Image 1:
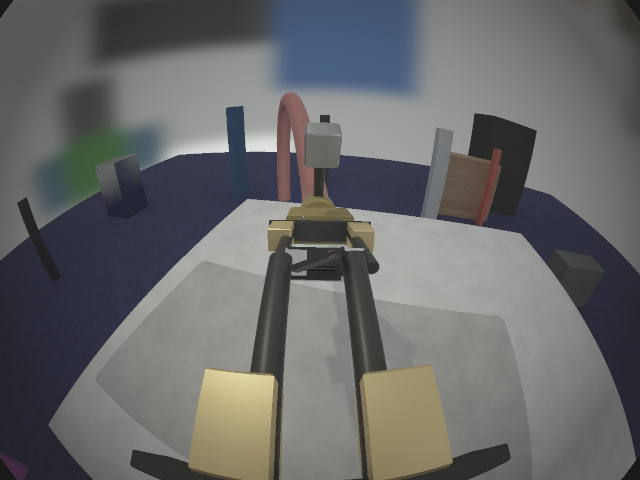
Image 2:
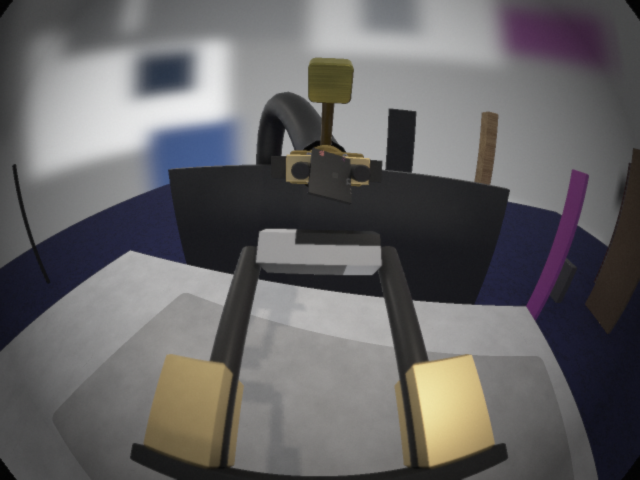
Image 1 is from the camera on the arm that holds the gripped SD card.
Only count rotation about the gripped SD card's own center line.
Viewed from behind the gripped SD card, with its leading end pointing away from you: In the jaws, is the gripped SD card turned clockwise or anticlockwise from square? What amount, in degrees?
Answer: Anticlockwise, 19 deg
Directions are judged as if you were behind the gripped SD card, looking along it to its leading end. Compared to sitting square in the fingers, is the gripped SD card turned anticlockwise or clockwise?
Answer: Anticlockwise
